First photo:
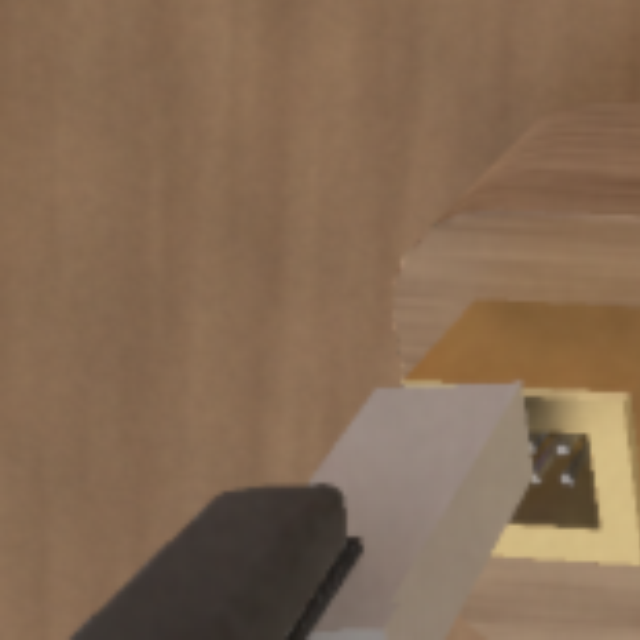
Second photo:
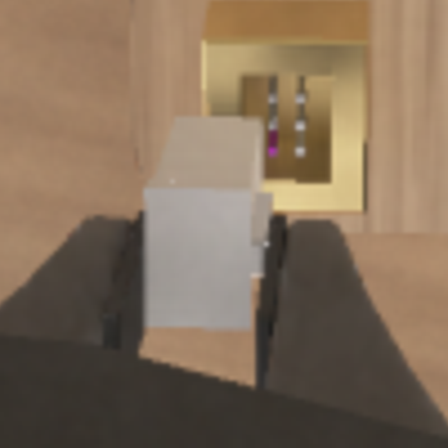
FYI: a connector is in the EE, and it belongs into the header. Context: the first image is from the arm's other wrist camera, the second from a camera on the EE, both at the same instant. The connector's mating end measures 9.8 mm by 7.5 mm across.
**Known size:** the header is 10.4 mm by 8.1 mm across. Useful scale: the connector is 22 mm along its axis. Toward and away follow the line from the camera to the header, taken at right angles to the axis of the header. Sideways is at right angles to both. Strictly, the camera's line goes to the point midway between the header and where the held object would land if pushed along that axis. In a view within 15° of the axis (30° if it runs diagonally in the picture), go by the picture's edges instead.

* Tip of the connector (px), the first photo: x=457, y=429

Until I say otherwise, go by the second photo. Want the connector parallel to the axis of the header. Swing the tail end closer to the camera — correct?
No

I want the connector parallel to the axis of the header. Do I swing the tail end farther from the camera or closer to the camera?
Farther

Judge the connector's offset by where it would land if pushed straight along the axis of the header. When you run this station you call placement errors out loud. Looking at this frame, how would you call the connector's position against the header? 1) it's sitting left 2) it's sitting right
1

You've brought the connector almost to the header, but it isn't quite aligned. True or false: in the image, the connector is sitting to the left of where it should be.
True
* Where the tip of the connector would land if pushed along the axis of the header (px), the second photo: x=221, y=158
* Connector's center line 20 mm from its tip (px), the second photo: x=200, y=249
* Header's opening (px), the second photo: x=285, y=129
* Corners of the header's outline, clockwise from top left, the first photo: x=448, y=425, x=588, y=433, x=601, y=530, x=463, y=521

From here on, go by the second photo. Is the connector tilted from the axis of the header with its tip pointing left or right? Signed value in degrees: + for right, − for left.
2
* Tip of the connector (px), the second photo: x=219, y=169
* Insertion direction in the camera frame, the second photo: [0.01, -0.40, 0.92]
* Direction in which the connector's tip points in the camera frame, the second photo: [0.03, -0.27, 0.96]
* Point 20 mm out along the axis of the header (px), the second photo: x=278, y=235
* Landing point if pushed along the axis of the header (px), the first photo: x=475, y=407
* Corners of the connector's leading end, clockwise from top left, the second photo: x=176, y=115, x=262, y=116, x=262, y=223, x=177, y=221
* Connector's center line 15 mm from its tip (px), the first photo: x=353, y=594

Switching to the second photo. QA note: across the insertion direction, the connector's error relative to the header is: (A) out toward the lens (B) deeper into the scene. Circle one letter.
B

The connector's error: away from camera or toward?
Away from the camera.
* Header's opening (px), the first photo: x=525, y=478
